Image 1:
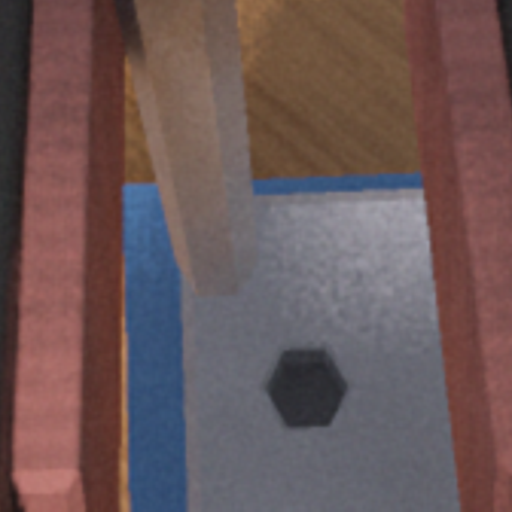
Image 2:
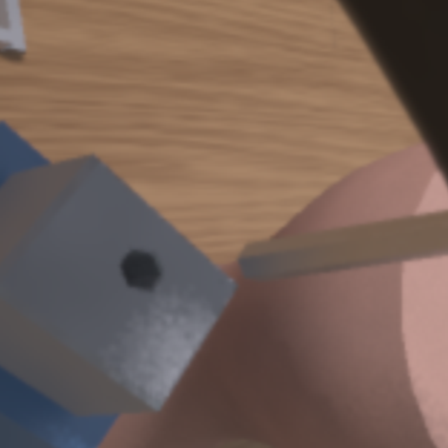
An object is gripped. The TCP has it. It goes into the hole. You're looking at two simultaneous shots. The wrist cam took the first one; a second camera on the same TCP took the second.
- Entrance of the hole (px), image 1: [306, 387]
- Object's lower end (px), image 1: [217, 259]
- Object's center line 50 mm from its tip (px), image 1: [183, 54]
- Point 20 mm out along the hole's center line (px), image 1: [307, 338]
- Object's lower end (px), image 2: [252, 262]
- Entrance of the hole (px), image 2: [142, 269]
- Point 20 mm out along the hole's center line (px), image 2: [245, 252]
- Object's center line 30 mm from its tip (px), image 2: [421, 236]
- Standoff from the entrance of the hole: 11 mm
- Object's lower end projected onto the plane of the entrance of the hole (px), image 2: [200, 270]
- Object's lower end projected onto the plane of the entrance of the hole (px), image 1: [221, 289]
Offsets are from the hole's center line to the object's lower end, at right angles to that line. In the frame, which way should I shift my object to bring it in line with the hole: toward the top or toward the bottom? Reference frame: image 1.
bottom
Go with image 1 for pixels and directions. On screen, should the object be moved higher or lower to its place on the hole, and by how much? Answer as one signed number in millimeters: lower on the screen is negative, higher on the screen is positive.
-7 mm
